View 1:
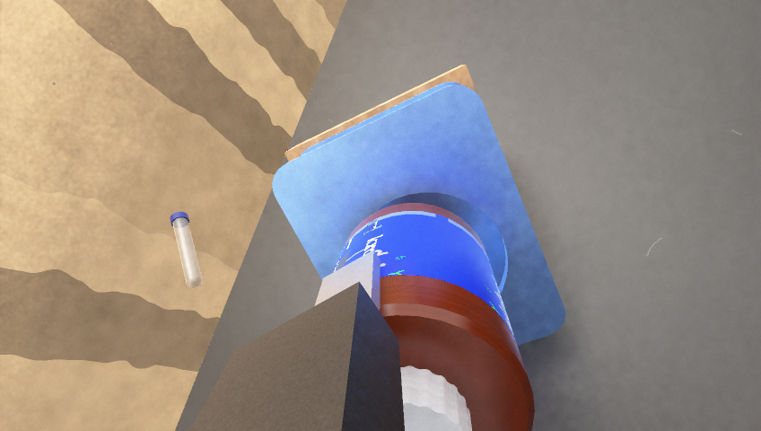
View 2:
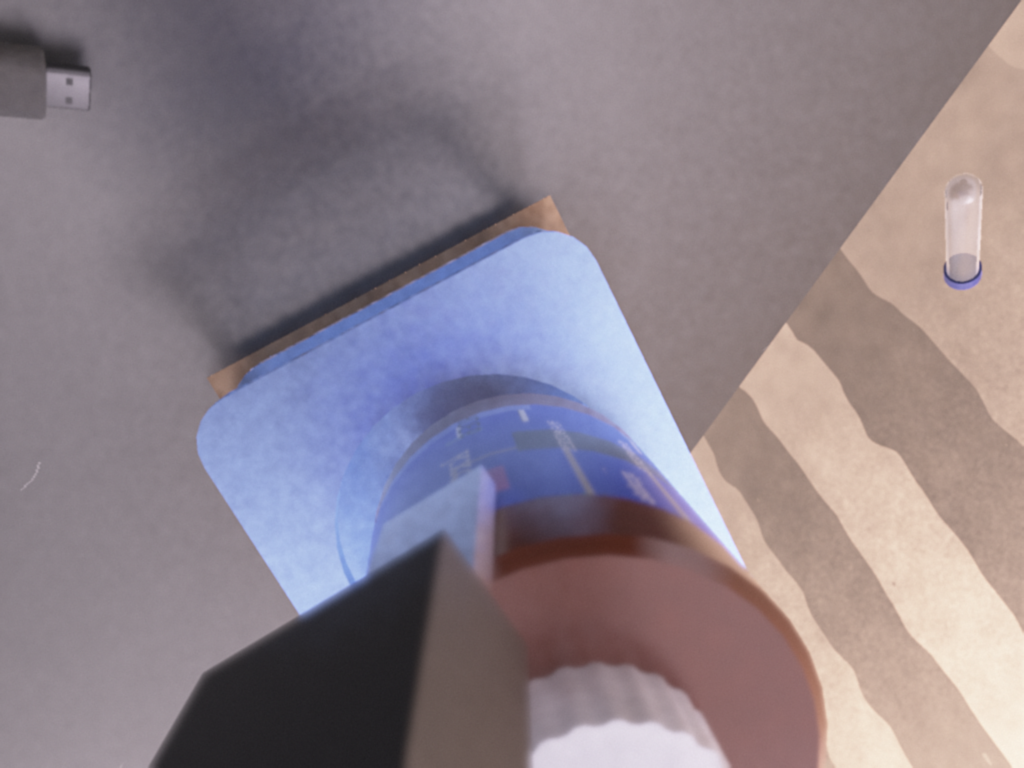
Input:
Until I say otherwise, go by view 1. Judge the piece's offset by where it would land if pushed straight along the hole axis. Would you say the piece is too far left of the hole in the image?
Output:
Yes
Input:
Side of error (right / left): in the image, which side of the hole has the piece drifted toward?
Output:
Left
